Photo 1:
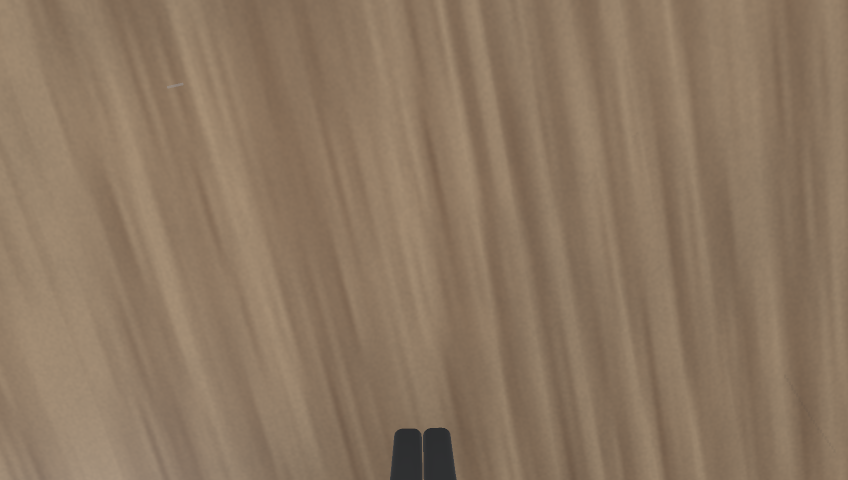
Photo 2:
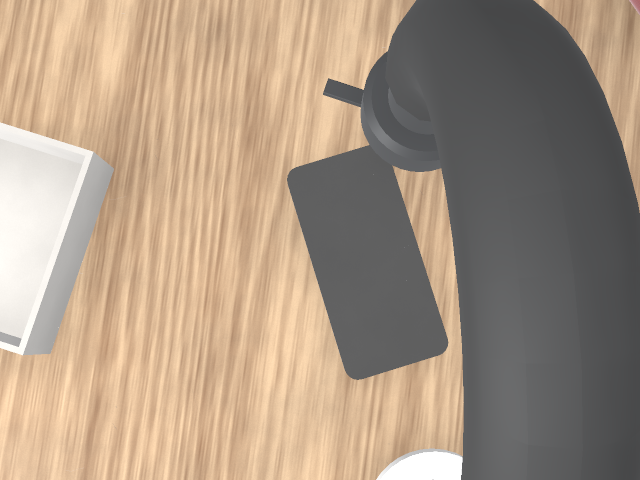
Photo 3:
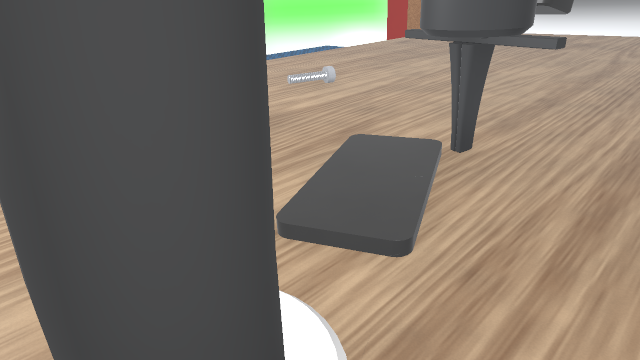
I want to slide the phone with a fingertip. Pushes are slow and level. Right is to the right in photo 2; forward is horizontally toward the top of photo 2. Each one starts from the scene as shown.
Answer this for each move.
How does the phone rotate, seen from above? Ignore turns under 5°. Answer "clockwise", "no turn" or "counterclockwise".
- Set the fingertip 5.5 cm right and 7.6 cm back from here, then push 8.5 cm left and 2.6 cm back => clockwise
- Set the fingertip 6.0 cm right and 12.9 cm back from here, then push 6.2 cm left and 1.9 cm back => clockwise
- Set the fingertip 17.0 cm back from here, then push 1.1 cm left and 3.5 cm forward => no turn
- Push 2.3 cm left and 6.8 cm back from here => counterclockwise
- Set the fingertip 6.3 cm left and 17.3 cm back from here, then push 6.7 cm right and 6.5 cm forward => counterclockwise
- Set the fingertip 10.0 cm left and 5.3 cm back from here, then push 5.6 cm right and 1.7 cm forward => clockwise
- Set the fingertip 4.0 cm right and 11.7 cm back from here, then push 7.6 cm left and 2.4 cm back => clockwise
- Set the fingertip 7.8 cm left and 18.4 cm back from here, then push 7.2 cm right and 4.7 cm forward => counterclockwise
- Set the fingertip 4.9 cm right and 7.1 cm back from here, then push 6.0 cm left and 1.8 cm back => clockwise
